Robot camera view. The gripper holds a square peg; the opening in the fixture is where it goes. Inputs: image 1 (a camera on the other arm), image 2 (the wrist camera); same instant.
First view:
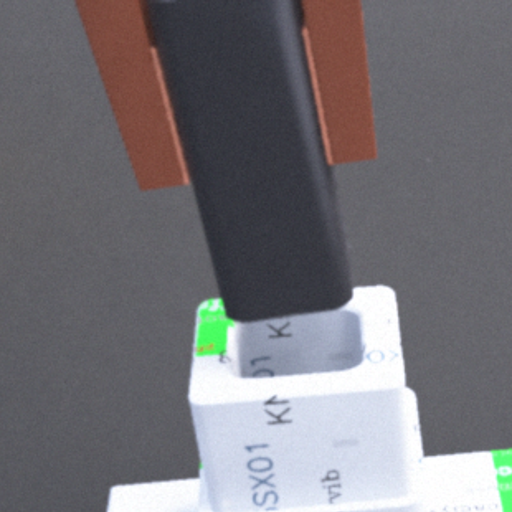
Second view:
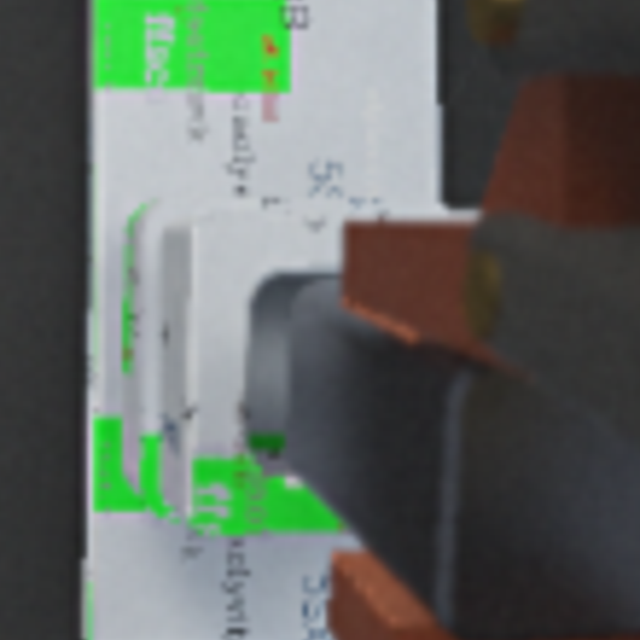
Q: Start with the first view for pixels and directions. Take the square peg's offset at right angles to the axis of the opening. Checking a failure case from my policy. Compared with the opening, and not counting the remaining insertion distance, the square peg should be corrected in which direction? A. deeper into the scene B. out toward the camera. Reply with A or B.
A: A
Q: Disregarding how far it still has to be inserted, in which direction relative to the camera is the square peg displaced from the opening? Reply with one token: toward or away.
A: toward
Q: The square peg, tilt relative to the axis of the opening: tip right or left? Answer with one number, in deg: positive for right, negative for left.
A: 4
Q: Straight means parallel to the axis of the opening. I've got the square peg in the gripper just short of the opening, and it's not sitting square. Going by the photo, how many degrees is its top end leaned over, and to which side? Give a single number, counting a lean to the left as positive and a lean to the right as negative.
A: 4°
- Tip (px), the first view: [290, 288]
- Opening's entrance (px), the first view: [296, 340]
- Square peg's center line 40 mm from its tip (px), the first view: [233, 31]
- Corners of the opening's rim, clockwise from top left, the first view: [233, 314], [359, 304], [364, 367], [229, 379]
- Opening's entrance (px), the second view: [349, 375]
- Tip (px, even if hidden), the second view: [387, 382]
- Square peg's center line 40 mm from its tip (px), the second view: [539, 473]
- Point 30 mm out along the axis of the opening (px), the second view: [442, 405]
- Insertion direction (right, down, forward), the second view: [-0.01, 0.04, 1.00]
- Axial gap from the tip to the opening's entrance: 9.7 mm
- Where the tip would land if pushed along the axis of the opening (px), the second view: [360, 373]
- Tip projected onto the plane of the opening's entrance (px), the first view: [297, 343]
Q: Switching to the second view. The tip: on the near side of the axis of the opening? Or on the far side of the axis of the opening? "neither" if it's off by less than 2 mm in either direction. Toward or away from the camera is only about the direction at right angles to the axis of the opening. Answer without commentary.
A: neither
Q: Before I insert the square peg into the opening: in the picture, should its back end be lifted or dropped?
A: Lifted
